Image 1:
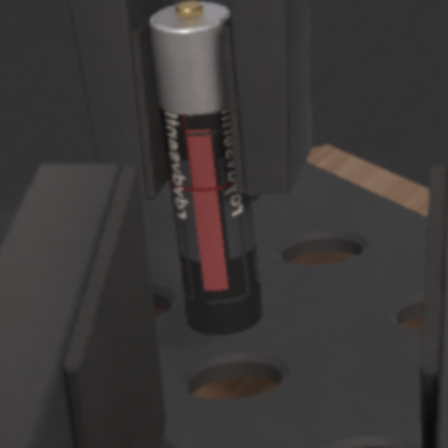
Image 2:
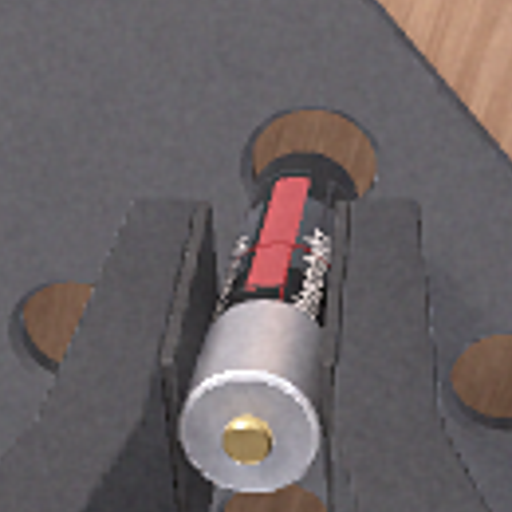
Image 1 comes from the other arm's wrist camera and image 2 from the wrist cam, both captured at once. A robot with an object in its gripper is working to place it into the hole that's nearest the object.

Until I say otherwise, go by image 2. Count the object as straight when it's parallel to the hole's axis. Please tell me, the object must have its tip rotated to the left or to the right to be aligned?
To the left.

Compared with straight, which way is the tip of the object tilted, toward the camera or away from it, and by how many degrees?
Away from the camera, 5°

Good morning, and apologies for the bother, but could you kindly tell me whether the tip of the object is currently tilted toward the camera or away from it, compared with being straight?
Away

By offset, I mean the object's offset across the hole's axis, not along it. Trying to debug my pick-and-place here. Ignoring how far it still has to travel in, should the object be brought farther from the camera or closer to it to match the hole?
Farther

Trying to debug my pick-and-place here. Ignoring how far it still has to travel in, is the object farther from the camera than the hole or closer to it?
Closer

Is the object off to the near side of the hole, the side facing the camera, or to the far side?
near
